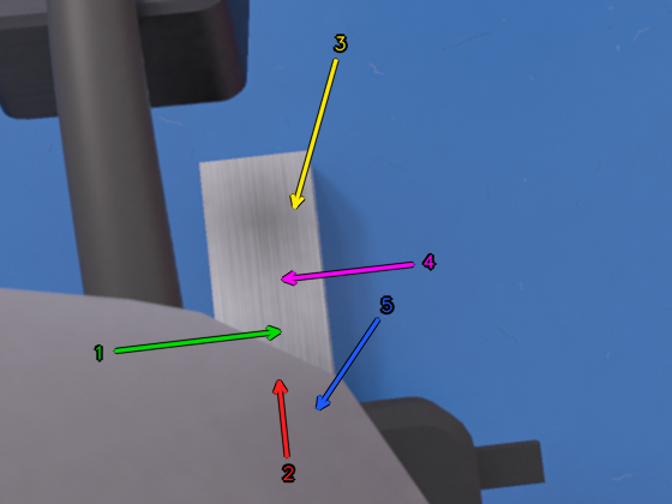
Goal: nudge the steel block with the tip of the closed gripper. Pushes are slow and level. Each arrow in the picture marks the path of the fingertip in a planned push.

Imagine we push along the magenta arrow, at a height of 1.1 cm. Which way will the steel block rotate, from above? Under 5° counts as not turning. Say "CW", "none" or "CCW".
none
